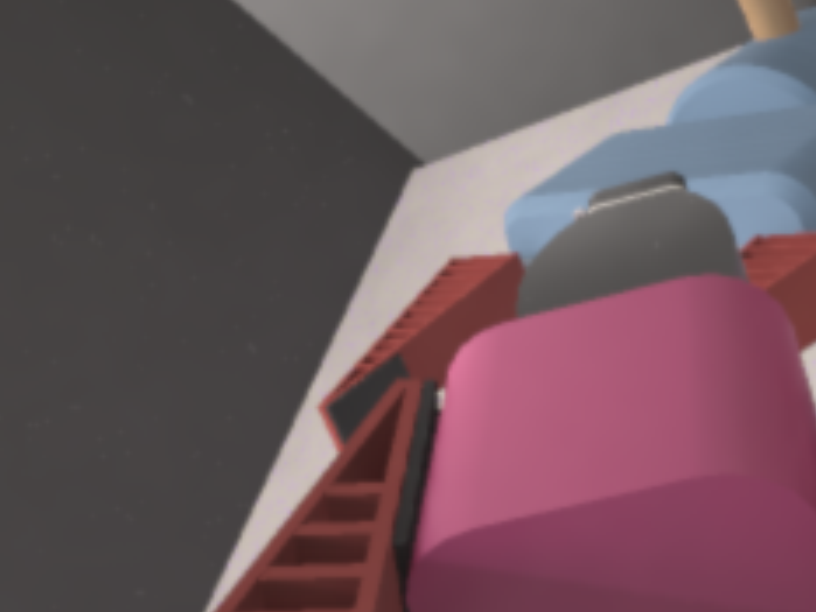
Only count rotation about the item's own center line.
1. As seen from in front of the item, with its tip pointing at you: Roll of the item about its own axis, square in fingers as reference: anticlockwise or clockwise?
Clockwise
